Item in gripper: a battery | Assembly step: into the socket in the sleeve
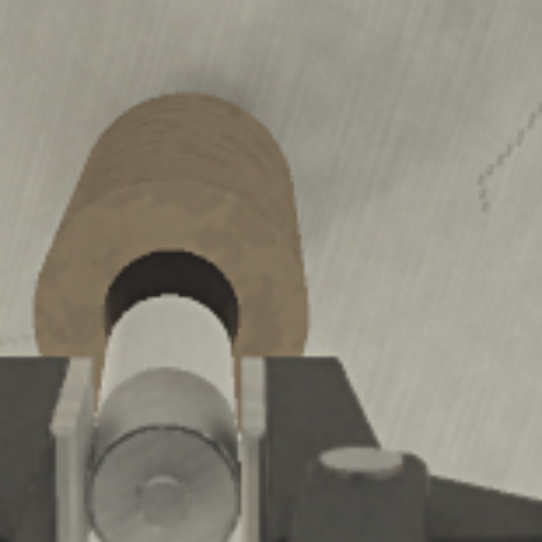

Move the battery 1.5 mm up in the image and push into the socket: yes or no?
Yes. It's already straight, so go ahead.
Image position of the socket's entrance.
(171, 316)
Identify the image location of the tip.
(169, 355)
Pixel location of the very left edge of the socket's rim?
(102, 316)
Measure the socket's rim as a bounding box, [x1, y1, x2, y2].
[103, 249, 239, 383]
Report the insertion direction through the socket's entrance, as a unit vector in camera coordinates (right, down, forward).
[0.00, -0.28, 0.96]
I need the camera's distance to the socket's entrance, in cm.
20.1 cm
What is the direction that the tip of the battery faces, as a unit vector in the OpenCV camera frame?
[-0.02, -0.26, 0.96]
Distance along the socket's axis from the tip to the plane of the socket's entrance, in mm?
Unclear when looking along the axis: probably 0 to 17 mm. A side view would help.
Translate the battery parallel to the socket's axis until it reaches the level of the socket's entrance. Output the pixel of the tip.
(172, 333)
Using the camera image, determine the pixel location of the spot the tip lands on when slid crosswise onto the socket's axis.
(168, 338)
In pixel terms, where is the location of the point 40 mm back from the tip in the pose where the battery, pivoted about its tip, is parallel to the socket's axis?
(151, 495)
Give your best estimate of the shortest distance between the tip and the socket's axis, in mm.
1.5 mm
